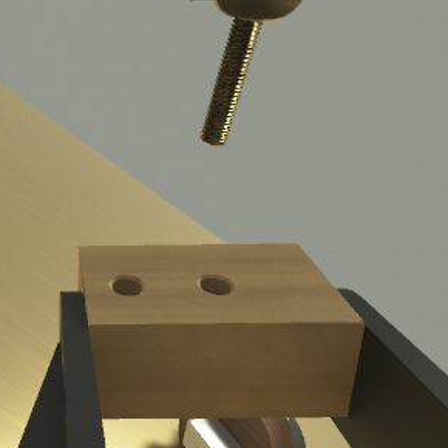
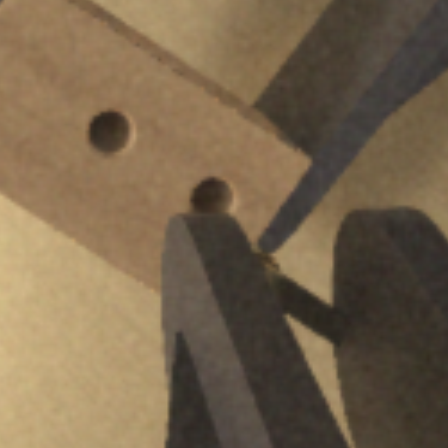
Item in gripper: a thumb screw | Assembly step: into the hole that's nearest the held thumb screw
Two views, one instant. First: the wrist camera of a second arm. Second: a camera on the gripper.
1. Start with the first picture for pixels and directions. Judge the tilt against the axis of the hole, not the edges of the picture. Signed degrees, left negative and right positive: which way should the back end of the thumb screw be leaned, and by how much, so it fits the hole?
-10.0°
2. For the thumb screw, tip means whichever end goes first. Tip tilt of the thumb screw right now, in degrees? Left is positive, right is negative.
+10.0°
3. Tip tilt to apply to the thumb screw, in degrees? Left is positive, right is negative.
-10.0°
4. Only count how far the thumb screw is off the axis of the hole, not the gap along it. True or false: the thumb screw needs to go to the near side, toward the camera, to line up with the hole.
False
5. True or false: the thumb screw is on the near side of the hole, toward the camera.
True
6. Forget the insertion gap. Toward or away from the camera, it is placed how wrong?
Too much toward the camera
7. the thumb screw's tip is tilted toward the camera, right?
no
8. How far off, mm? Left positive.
2.3 mm
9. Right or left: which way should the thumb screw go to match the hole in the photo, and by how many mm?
Right, 2.3 mm
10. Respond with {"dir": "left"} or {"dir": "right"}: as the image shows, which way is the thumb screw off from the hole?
{"dir": "left"}
